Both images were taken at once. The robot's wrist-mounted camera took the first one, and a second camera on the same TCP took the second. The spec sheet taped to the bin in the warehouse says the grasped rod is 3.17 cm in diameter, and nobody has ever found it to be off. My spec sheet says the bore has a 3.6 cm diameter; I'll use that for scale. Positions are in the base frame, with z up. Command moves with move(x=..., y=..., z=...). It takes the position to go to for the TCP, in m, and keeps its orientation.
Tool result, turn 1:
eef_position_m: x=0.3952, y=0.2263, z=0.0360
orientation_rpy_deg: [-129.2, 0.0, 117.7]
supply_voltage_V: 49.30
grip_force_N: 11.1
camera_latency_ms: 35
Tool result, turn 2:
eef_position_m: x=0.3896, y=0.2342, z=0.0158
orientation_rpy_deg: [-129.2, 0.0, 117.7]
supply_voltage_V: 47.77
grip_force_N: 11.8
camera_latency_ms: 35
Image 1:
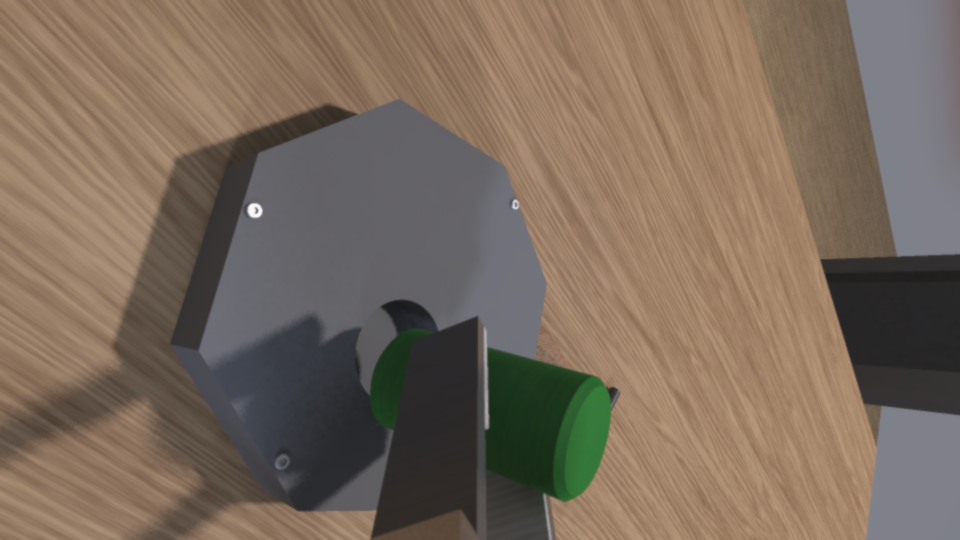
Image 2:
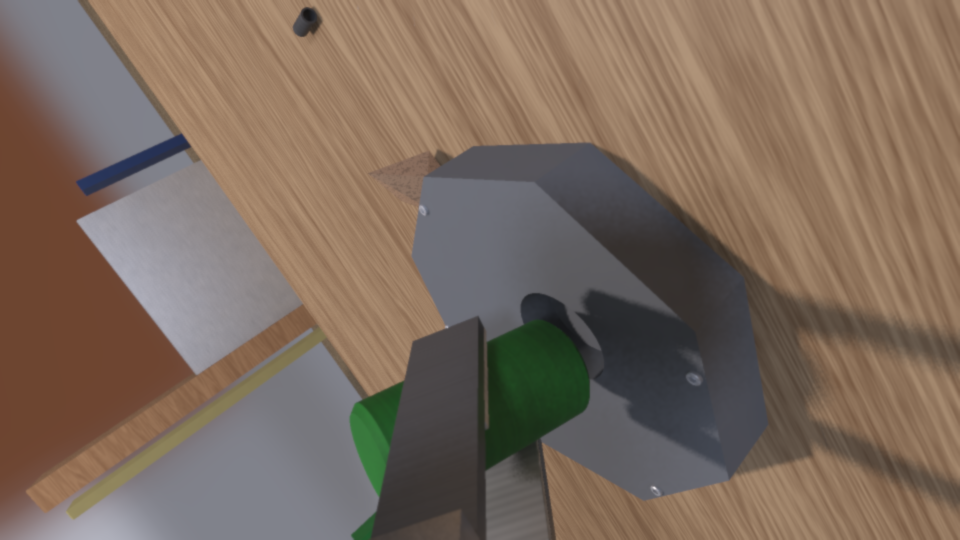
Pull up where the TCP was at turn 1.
x=0.3952, y=0.2263, z=0.0360
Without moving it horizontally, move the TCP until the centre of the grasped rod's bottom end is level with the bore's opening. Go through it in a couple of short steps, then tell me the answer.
Now at x=0.3896, y=0.2342, z=0.0158
Move by x=0.0000, y=0.0000, z=-0.0118
x: 0.3896 + 0.0000 = 0.3896
y: 0.2342 + 0.0000 = 0.2342
z: 0.0158 - 0.0118 = 0.0040
=> move(x=0.3896, y=0.2342, z=0.0040)
